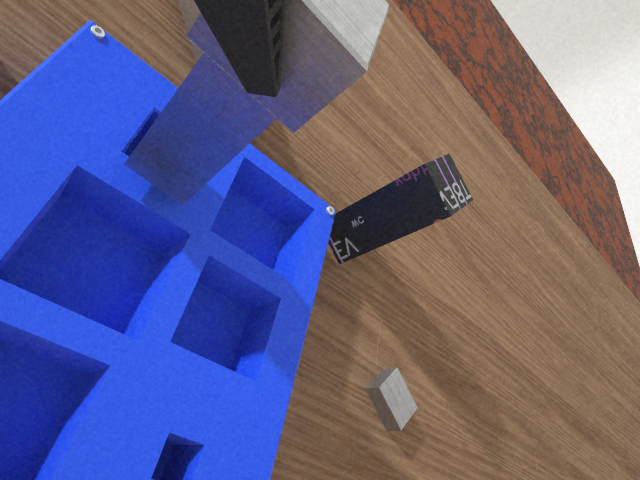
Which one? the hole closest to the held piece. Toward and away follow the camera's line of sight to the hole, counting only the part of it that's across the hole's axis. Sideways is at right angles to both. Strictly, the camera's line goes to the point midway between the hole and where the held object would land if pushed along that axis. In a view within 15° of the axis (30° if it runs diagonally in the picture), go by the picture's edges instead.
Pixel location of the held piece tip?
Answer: x=169, y=164
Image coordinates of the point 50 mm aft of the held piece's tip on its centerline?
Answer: x=232, y=92
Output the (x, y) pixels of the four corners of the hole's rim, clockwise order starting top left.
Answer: x=155, y=109, x=209, y=149, x=185, y=192, x=124, y=151
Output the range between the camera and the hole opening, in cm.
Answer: 19.1 cm
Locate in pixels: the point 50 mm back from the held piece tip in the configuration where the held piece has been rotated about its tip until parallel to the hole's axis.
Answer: x=232, y=92
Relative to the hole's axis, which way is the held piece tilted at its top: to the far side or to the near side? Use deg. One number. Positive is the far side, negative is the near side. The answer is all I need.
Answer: 0
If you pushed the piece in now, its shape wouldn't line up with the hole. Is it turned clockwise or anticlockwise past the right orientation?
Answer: It's turned clockwise past it.
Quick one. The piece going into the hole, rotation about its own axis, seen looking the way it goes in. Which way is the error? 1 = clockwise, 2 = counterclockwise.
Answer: 1
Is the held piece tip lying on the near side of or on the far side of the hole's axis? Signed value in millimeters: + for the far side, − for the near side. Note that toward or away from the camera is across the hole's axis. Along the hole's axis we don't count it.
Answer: -10.9
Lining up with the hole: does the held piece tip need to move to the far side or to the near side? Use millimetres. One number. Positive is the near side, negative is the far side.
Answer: -10.9
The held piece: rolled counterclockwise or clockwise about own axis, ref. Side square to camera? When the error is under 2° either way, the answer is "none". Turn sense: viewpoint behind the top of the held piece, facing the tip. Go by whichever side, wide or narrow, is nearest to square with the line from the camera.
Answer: Counterclockwise
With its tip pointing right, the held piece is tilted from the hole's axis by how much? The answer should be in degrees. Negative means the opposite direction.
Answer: 0
